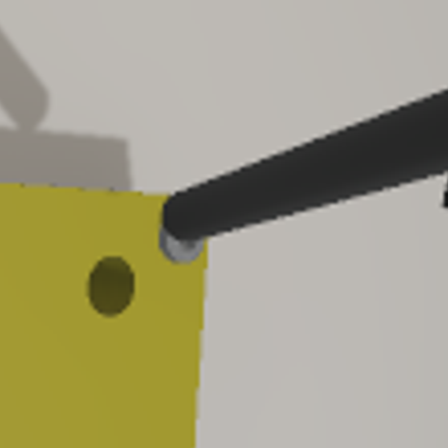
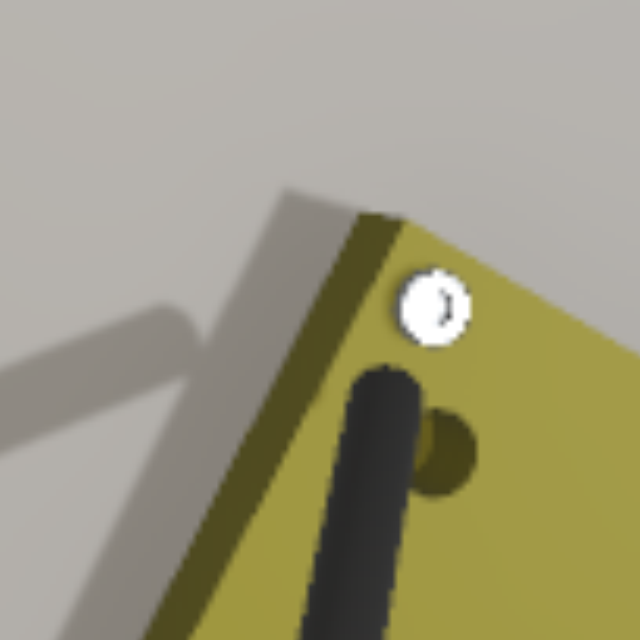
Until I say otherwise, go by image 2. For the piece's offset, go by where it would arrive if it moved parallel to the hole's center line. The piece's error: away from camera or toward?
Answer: Toward the camera.
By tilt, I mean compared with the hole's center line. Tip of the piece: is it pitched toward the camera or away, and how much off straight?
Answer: Away, 10°
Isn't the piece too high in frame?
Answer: Yes
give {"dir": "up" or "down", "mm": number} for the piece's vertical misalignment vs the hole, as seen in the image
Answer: {"dir": "up", "mm": 2.6}
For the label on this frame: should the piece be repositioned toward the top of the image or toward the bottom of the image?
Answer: Bottom
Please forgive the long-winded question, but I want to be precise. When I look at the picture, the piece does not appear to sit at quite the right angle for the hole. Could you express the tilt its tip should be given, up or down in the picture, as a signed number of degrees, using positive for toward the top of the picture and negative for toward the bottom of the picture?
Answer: -27°
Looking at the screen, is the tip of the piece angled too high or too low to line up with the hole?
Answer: Too high
